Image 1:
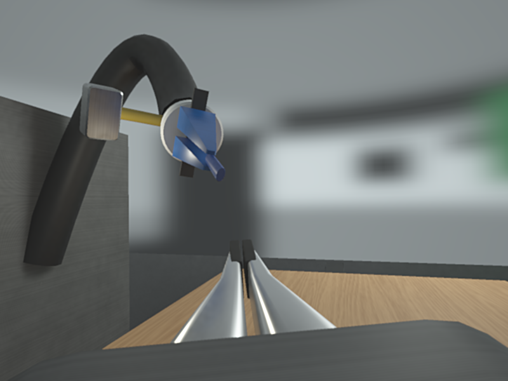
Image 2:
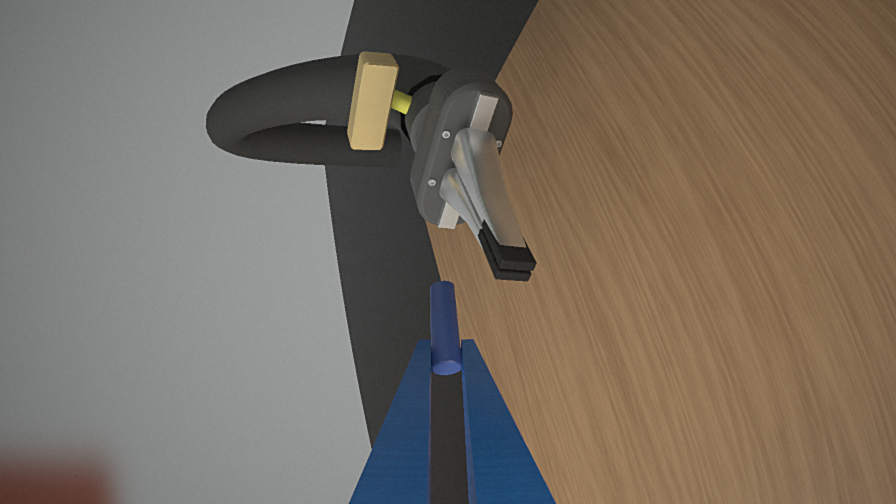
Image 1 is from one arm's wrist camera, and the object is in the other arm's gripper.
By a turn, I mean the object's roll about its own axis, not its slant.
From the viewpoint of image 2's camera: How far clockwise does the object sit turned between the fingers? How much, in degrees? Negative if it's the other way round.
-7.1
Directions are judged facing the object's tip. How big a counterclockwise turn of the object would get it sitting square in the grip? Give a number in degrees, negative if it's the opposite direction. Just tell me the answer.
7.1
